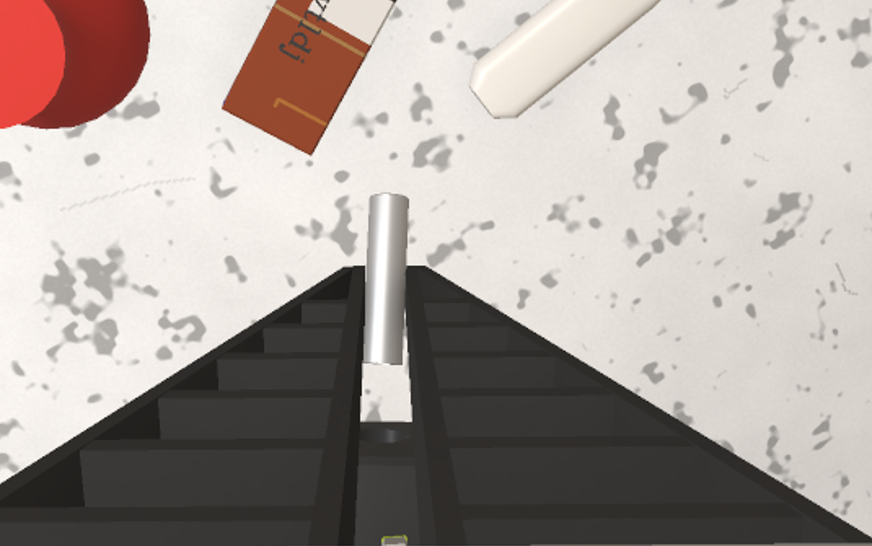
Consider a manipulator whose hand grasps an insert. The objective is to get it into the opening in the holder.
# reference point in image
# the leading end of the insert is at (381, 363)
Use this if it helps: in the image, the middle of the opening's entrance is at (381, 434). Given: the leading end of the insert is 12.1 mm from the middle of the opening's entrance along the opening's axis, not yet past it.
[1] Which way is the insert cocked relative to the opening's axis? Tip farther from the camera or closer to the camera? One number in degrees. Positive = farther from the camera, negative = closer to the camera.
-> -13
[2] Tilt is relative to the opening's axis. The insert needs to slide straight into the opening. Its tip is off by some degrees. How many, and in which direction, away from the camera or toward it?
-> 13 degrees, toward the camera.
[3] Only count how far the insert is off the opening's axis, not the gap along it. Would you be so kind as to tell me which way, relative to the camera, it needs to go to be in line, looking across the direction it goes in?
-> Toward the camera
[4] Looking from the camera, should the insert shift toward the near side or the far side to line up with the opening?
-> Near side
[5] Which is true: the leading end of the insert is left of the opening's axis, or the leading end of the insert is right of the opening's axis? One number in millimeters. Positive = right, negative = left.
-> -0.1
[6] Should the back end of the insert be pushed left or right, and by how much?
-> Left, 2°
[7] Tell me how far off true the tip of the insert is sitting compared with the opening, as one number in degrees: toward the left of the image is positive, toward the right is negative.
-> 2°
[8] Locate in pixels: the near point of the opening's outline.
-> (381, 442)
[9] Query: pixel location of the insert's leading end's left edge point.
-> (361, 362)
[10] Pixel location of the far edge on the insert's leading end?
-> (381, 364)
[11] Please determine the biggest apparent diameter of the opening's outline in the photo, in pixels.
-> 52 px
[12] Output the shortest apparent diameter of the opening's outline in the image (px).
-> 15 px
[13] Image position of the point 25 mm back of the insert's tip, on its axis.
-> (388, 223)
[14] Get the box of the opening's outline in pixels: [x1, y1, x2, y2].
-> [355, 427, 407, 442]
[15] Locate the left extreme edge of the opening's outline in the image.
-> (355, 434)
